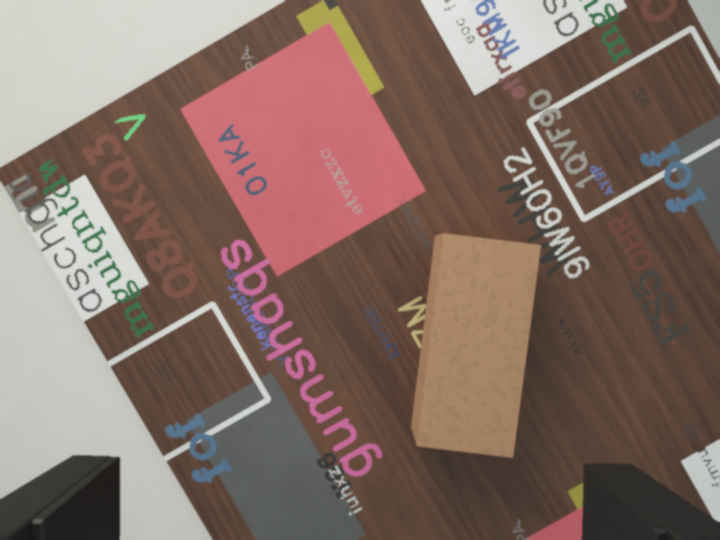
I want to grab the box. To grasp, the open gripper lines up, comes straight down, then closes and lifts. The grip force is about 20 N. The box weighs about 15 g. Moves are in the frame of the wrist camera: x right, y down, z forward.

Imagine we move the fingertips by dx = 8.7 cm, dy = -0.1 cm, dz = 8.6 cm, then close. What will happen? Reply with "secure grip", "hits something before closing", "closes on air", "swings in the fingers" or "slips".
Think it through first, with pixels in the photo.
Open fingertips: [444, 397] and [698, 401]
Their height above the table: 0.8 cm
Way in: a finger hits the box at [448, 436].
Answer: hits something before closing
